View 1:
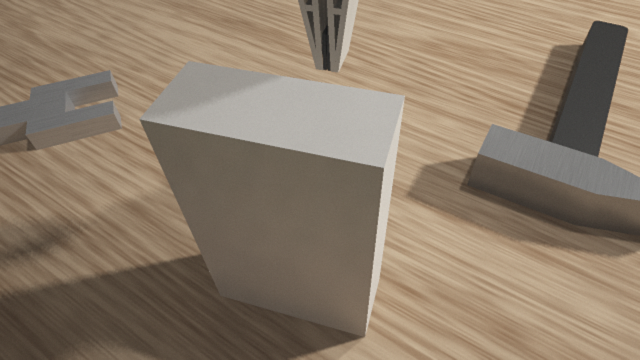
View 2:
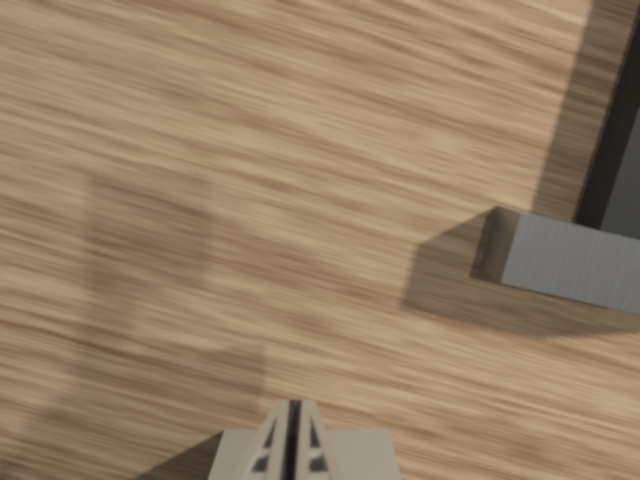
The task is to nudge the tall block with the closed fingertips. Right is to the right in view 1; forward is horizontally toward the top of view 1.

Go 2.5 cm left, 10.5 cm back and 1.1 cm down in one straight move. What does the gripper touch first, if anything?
The tall block
